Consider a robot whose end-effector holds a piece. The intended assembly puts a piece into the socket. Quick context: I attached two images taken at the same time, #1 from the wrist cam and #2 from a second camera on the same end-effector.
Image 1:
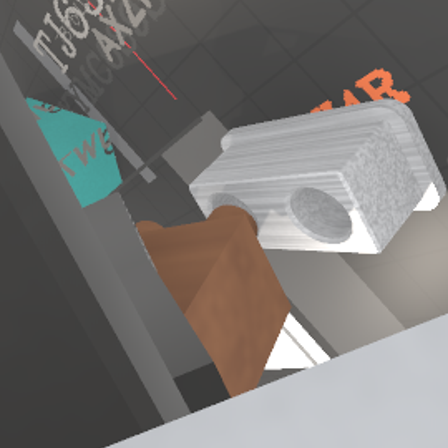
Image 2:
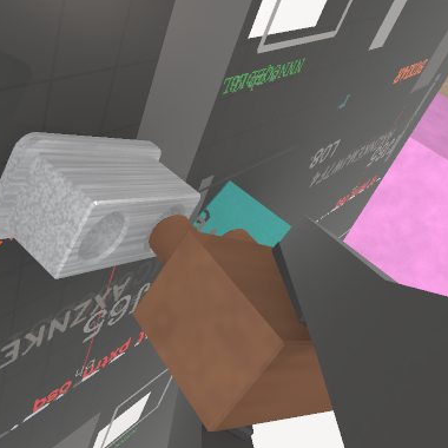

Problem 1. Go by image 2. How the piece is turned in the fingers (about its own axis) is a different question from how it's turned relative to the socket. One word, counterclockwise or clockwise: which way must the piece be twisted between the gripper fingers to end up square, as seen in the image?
clockwise
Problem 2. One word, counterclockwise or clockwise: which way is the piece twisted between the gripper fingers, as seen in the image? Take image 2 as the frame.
counterclockwise
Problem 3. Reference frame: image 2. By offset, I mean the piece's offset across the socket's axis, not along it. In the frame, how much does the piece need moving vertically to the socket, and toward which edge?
6.4 mm, toward the bottom edge
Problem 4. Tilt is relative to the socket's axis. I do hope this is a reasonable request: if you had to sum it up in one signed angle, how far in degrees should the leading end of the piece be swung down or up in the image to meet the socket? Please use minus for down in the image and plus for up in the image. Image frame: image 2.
-9°
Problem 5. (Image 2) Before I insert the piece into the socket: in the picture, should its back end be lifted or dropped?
Lifted
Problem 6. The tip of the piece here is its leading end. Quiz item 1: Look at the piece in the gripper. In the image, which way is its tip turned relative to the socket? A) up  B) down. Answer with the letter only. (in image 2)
A
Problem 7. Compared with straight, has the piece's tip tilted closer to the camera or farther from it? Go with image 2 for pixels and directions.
Farther from the camera.
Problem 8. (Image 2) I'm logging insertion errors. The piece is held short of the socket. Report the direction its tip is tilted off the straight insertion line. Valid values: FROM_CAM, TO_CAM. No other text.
FROM_CAM
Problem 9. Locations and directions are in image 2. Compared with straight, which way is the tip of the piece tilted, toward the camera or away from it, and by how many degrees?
Away from the camera, 16°
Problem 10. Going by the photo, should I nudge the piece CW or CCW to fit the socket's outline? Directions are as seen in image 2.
Nudge it 3° CCW.
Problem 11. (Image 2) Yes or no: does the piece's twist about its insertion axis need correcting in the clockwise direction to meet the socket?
No
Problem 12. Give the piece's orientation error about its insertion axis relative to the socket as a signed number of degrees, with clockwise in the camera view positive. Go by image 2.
3°
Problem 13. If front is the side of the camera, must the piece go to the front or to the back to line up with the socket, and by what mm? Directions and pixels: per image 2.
To the front, 13.8 mm.
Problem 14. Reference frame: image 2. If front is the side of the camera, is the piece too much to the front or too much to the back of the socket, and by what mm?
Too much to the back, 13.8 mm.
